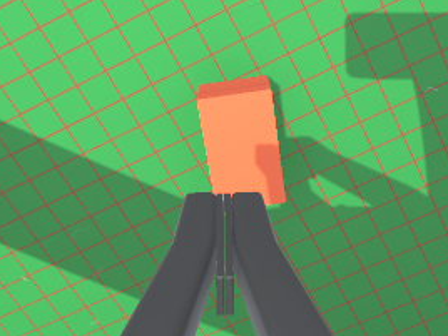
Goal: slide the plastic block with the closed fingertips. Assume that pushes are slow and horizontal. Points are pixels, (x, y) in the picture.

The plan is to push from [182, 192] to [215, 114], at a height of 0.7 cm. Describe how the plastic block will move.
It slides, and turns clockwise by about 15° (seen from above).
